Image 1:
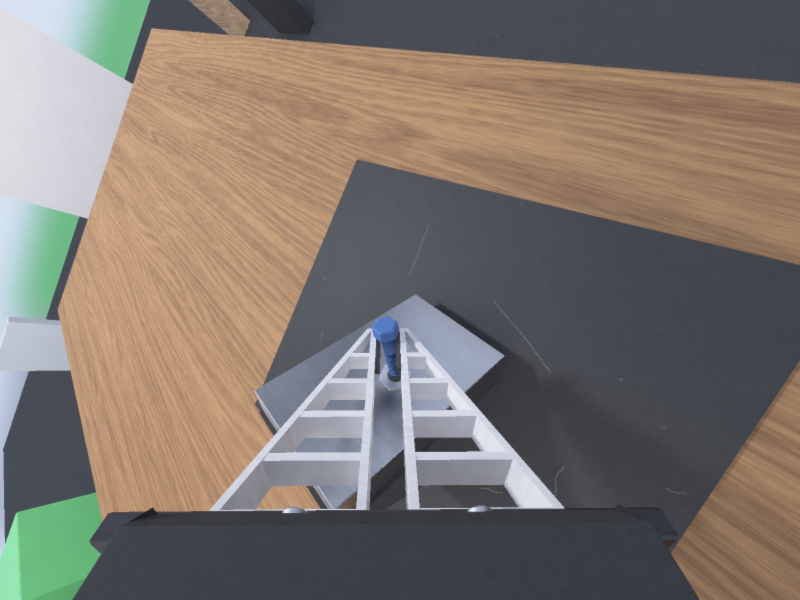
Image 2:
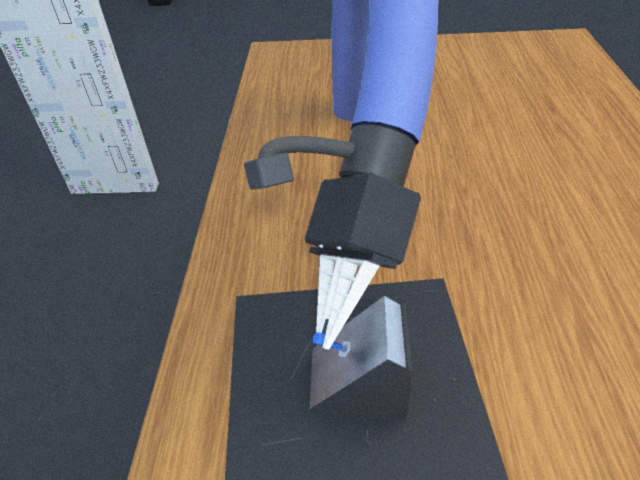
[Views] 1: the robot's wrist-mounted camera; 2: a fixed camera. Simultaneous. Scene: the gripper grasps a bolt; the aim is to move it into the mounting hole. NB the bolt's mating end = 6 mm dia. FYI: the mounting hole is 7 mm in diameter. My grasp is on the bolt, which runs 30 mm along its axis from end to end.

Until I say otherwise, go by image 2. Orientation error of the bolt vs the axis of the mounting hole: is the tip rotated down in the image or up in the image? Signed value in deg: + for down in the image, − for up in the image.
-3

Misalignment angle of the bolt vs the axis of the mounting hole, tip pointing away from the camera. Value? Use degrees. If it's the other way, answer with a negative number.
+10

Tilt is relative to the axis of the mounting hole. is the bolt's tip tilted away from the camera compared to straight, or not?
yes
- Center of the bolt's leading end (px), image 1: (395, 371)
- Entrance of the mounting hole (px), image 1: (395, 375)
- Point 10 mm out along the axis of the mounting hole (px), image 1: (395, 361)
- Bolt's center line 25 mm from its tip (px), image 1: (386, 332)
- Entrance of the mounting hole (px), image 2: (343, 348)
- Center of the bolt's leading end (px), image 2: (341, 347)
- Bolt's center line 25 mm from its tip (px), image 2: (320, 339)
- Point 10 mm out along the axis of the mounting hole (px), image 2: (334, 344)
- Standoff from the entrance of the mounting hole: 2.7 mm
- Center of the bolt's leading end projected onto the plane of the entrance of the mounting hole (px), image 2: (343, 348)
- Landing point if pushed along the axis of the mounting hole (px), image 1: (395, 374)
